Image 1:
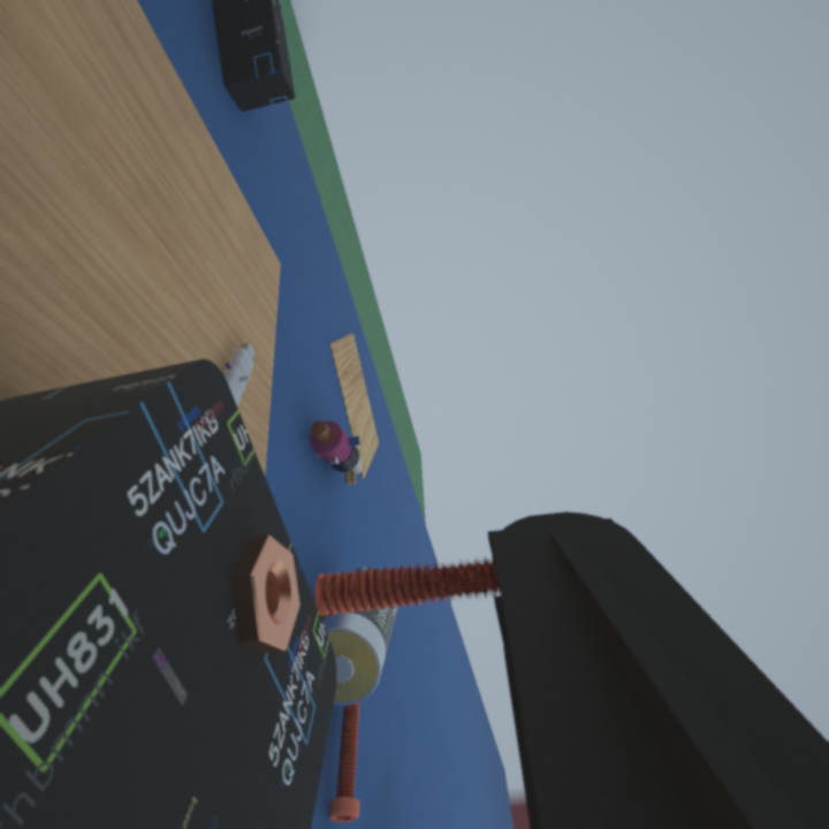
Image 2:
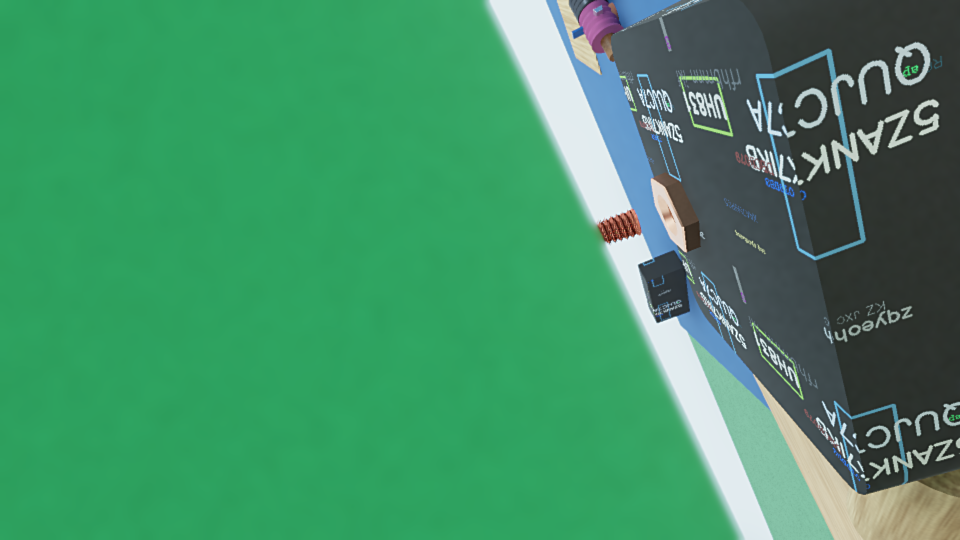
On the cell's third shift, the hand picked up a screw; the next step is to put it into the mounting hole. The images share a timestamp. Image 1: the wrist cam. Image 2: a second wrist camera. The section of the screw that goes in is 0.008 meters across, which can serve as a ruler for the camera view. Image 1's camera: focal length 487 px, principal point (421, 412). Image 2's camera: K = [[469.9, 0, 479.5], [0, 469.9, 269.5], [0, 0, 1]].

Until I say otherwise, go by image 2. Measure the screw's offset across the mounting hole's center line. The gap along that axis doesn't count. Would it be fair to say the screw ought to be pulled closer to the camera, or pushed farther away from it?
pushed
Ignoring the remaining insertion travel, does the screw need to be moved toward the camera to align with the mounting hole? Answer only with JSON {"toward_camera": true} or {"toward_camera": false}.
{"toward_camera": false}
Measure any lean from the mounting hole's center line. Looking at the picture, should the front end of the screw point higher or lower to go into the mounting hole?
higher
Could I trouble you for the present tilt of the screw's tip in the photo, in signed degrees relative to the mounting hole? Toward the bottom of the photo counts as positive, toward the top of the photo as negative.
+5°
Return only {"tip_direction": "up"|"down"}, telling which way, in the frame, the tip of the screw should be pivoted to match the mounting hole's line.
{"tip_direction": "up"}
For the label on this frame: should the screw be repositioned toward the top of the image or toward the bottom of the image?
Bottom
